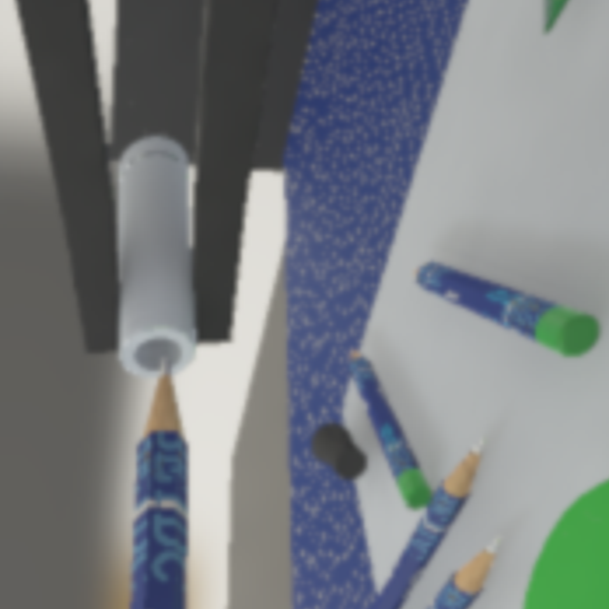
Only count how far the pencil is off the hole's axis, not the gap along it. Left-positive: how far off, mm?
-1 mm
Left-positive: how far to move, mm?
1 mm
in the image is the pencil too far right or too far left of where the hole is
too far right
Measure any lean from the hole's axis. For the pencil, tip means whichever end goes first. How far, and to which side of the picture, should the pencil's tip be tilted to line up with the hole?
3° to the left
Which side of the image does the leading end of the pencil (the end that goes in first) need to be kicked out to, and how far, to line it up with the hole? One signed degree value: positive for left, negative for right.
3°
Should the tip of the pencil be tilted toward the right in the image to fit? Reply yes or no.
no
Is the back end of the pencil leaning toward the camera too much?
Yes
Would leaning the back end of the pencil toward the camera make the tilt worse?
Yes
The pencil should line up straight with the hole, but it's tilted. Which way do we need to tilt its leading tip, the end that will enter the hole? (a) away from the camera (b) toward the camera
b
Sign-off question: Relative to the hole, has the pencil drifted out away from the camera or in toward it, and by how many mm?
In toward the camera, 11 mm
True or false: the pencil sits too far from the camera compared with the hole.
False
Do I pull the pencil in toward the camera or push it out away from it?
Push it out away from the camera, 11 mm.
